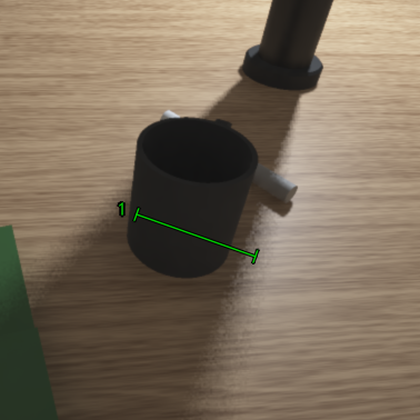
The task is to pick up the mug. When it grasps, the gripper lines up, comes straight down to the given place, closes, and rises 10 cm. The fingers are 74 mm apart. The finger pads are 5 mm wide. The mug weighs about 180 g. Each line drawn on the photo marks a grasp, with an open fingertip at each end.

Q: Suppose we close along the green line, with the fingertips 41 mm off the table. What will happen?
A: A finger hits the mug on the way in.
